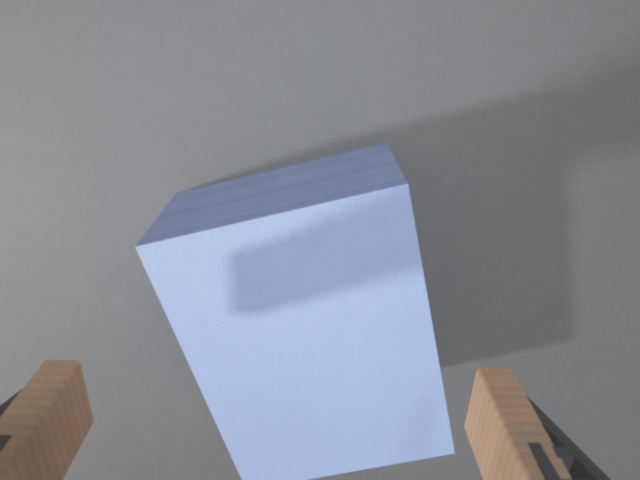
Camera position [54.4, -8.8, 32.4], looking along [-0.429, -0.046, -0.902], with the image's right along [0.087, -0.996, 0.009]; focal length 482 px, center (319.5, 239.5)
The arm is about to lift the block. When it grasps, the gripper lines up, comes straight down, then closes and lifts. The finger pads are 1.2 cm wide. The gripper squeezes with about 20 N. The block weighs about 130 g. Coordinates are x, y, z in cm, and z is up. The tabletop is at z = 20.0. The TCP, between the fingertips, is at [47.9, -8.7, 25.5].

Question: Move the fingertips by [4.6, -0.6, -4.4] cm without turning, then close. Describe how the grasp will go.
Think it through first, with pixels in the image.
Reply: Open fingertips: [174, 102] and [484, 111]
Their height above the table: 1.1 cm
Way in: clear.
Between the pads: nothing. They close 0.4 cm to the side of it.
Answer: The fingers miss it, and close on air.

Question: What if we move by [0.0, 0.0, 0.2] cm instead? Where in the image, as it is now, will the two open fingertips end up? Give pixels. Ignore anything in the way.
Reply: [82, 401] and [473, 407]
